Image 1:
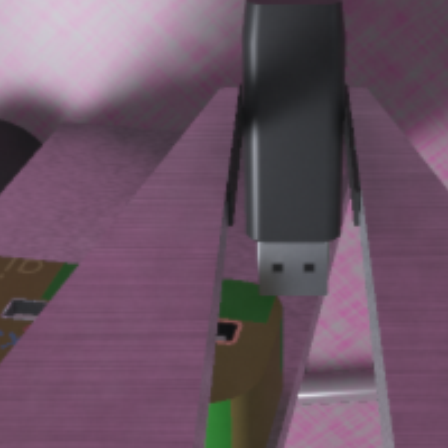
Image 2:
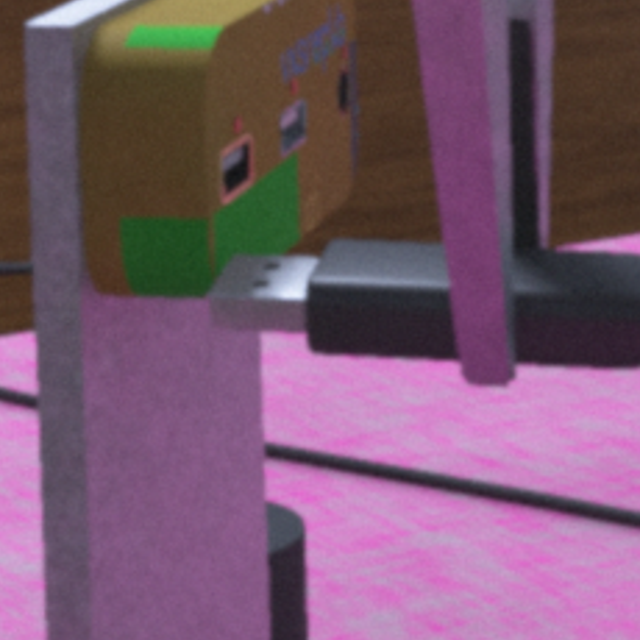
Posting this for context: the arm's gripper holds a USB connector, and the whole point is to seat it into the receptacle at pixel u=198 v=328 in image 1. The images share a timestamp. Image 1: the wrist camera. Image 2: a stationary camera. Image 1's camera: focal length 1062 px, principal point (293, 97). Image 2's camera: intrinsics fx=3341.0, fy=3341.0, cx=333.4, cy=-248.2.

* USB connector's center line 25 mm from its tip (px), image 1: (293, 160)
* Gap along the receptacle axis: 1.5 mm
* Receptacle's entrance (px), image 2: (236, 168)

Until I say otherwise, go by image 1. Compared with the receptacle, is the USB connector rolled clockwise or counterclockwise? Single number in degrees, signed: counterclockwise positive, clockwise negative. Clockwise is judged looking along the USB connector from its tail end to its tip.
+10.3

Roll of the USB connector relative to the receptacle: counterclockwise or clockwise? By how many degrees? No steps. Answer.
10.3° counterclockwise
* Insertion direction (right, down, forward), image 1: [0.00, 0.91, 0.42]
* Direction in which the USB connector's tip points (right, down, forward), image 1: [0.00, 0.92, 0.40]

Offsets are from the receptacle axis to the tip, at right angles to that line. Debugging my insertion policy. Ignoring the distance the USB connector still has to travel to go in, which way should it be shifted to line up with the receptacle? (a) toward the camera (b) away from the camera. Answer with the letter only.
a
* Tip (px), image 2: (220, 291)
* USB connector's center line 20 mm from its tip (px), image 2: (387, 299)
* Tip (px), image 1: (293, 288)
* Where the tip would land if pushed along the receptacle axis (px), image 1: (293, 296)
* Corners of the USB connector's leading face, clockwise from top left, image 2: (233, 253), (235, 288), (208, 330), (206, 294)
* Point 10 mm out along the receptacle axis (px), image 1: (196, 278)
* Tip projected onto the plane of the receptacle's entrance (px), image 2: (208, 291)
